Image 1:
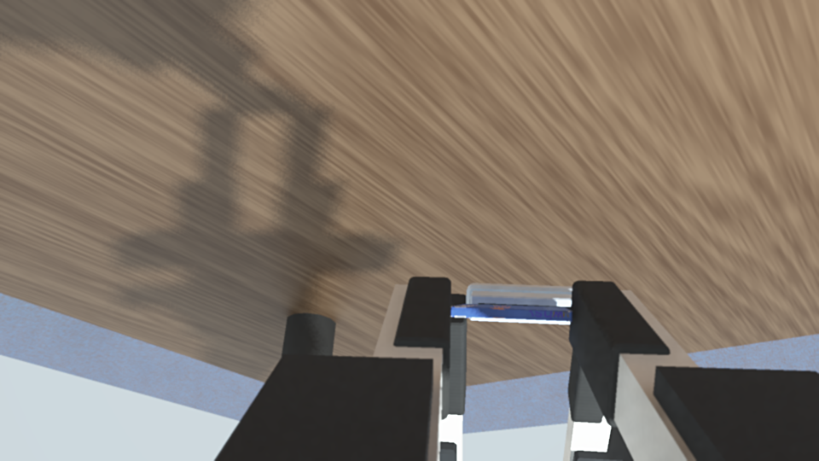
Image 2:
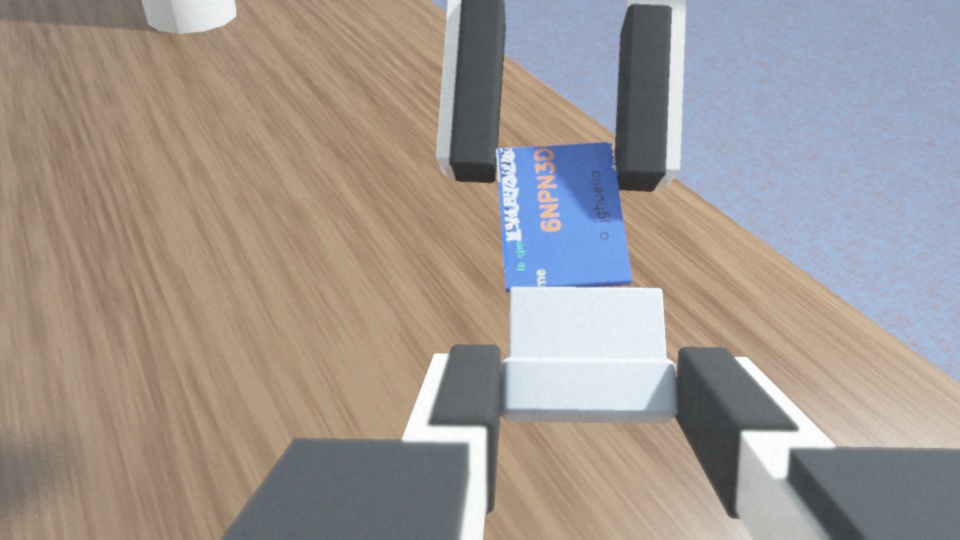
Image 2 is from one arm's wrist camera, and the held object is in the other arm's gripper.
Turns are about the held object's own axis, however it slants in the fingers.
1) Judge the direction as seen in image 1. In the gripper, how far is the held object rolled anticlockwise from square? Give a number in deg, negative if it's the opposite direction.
-0.5
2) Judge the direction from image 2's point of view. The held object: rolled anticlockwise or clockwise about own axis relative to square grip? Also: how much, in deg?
anticlockwise, 0.5 degrees
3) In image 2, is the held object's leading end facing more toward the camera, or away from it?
toward
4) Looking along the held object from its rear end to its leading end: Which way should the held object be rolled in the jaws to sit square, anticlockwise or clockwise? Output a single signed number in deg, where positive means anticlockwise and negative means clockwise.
0.5
